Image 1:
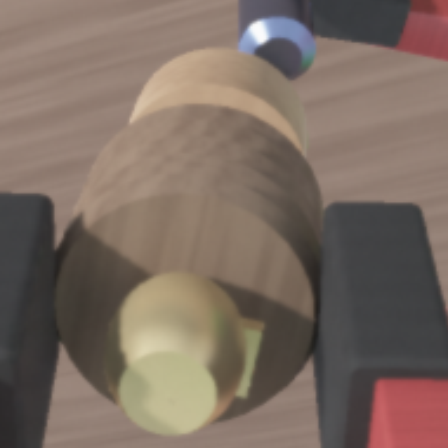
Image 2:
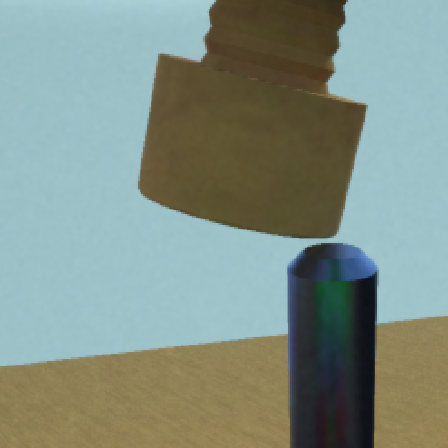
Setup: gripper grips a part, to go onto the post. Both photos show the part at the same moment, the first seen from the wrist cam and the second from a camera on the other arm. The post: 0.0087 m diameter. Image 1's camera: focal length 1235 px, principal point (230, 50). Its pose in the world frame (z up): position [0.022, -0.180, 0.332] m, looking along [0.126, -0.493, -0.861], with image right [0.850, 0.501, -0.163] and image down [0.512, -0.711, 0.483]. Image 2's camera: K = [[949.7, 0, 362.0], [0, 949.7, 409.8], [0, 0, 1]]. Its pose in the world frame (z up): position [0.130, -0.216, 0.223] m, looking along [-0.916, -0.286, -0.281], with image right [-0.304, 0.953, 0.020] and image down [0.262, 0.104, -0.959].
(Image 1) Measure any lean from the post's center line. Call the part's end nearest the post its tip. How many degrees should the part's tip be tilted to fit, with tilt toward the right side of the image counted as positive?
-3°
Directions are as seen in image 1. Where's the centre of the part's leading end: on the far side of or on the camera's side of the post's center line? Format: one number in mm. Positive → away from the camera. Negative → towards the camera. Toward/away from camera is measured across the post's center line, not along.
7.9
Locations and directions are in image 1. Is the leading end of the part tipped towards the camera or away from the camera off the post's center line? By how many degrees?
14 degrees away
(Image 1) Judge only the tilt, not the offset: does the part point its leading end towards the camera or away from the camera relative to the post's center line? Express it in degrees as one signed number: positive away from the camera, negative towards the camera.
14
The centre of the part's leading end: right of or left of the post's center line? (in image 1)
left
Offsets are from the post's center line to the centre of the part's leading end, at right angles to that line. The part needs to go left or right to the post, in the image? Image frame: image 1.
Right
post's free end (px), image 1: (277, 58)
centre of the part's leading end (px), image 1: (219, 130)
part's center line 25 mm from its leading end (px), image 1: (200, 227)
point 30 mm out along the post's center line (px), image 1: (288, 232)
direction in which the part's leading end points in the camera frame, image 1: [0.06, -0.31, 0.95]
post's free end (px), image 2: (332, 251)
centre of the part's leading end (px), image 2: (239, 211)
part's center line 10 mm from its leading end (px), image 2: (259, 107)
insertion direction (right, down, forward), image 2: [-0.02, 0.90, 0.44]
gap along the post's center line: 2.5 mm
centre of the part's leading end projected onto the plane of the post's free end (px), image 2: (240, 236)
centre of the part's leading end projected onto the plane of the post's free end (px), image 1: (220, 117)
